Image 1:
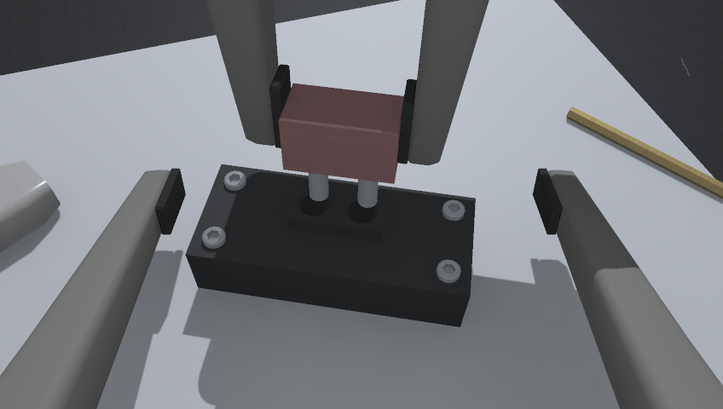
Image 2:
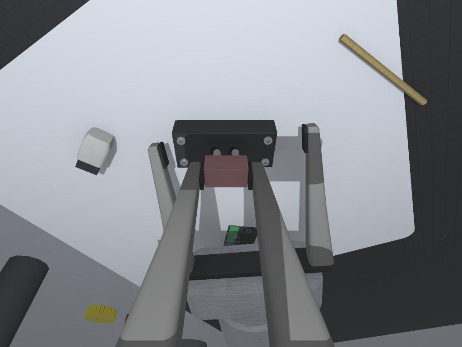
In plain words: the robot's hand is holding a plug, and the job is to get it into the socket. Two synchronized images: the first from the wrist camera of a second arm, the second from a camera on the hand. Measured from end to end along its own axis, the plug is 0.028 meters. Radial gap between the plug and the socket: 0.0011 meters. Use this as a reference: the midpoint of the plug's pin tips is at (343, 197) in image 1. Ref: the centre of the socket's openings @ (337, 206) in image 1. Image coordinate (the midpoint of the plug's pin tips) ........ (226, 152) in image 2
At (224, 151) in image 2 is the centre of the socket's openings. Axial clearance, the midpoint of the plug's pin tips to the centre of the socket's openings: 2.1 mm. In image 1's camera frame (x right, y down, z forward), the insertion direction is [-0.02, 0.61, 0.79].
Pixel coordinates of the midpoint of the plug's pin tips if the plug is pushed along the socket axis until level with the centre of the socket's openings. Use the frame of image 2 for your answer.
(226, 150)
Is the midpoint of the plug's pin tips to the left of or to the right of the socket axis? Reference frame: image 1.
right
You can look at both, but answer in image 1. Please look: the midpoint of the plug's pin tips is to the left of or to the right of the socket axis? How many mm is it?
right, 1.3 mm
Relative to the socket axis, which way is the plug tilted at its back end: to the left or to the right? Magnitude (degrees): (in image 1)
right, 0.6 degrees
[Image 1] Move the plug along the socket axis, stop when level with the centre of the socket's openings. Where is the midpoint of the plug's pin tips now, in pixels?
(343, 202)
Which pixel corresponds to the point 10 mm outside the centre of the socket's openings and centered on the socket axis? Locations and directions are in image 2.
(224, 161)
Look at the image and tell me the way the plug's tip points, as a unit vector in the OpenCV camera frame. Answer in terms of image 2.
[0.00, -0.62, 0.79]
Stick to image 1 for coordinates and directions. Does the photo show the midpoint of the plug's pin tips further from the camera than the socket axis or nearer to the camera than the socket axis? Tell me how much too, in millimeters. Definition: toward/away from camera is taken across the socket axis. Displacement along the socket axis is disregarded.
further, 1.0 mm
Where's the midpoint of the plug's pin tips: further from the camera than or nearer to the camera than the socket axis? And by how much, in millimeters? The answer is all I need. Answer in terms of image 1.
further, 1.0 mm
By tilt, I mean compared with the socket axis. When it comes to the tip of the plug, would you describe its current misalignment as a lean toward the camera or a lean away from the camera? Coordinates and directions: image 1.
Toward
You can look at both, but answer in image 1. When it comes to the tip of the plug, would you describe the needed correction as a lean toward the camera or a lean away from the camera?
Away
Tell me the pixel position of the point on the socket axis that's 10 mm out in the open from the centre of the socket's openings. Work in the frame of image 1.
(337, 179)
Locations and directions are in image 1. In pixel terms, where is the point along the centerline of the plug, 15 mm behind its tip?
(343, 152)
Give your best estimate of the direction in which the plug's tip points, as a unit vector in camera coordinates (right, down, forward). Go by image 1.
[-0.03, 0.67, 0.74]
